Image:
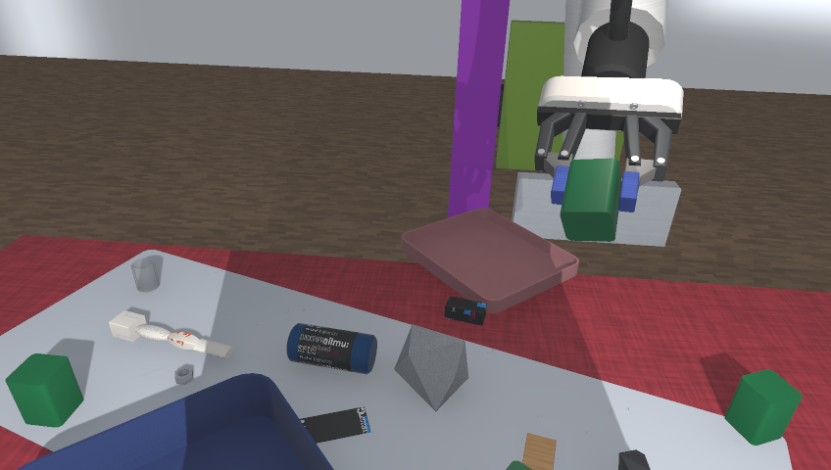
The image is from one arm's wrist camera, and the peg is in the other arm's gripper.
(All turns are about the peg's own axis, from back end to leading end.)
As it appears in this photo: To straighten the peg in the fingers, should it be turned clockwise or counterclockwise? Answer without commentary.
Clockwise
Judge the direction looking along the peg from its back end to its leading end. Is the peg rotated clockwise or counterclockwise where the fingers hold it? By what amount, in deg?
Clockwise, 10 deg
